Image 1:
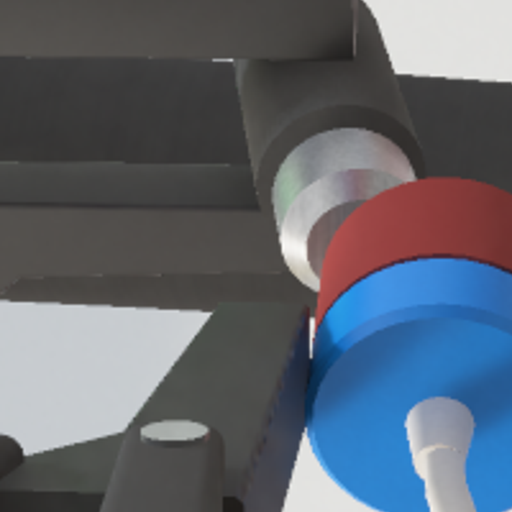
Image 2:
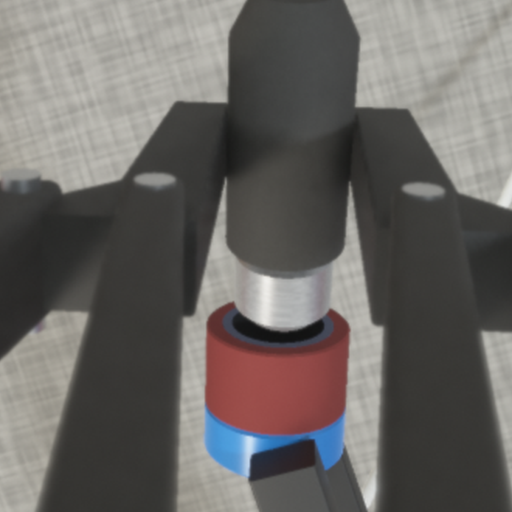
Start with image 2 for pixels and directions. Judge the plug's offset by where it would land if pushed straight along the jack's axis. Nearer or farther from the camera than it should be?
nearer
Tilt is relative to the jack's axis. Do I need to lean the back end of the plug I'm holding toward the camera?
No.
